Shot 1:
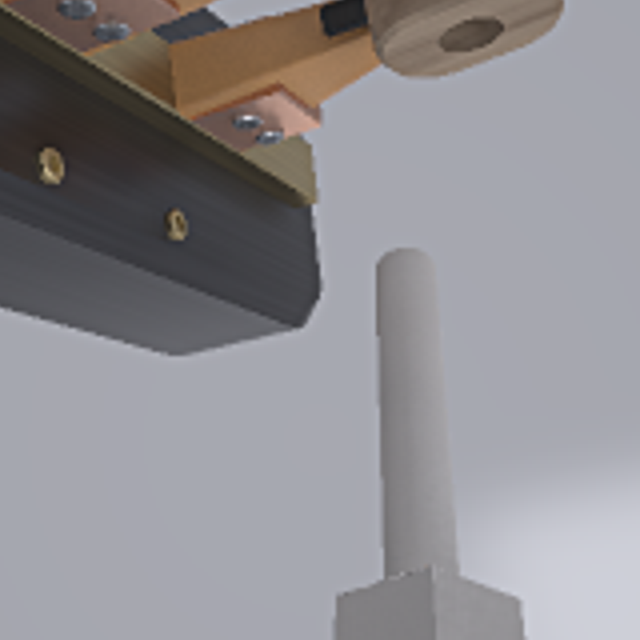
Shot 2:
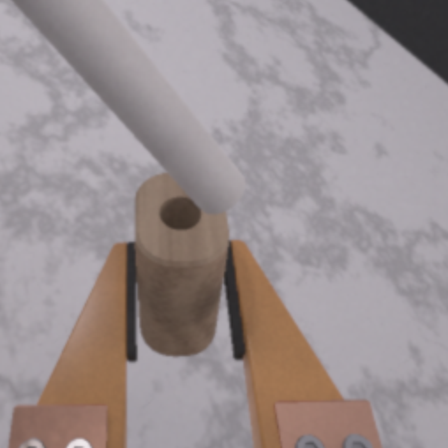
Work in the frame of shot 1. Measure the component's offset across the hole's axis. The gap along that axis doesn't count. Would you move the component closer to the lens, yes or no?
Yes
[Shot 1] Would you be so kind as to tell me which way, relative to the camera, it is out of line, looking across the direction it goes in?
Away from the camera
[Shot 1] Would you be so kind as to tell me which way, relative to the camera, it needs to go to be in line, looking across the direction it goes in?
Toward the camera
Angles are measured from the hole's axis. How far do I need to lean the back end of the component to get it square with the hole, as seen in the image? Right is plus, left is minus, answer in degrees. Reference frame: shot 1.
4°
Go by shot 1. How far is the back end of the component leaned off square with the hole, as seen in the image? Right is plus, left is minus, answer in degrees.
-4°
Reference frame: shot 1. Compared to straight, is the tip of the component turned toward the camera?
No
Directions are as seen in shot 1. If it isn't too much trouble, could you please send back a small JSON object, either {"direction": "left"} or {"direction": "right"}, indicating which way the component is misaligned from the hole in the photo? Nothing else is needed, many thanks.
{"direction": "left"}
